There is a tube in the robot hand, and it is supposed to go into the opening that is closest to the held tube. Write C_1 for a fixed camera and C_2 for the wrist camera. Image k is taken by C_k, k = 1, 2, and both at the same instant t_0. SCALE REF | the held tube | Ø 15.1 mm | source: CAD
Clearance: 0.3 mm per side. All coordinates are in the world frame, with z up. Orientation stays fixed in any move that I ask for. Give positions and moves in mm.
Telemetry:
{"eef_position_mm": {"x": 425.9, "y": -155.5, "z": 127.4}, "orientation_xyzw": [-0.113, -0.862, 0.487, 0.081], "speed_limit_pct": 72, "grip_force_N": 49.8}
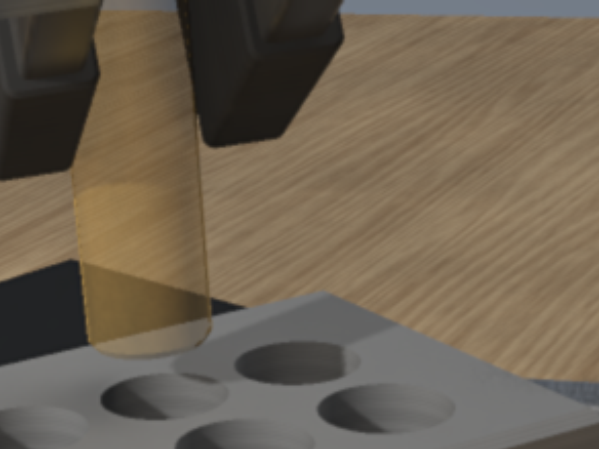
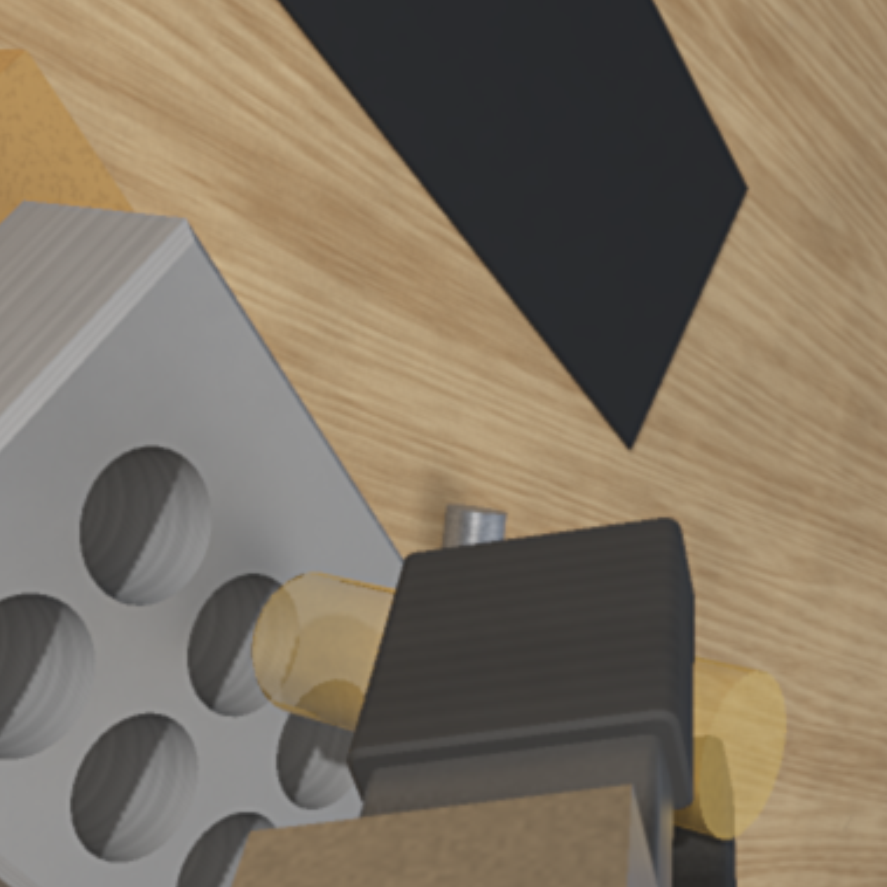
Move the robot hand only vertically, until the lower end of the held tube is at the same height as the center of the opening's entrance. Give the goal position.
{"x": 425.9, "y": -155.5, "z": 120.7}
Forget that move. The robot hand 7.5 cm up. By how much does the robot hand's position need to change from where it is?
{"x": 0.0, "y": 0.0, "z": 75.0}
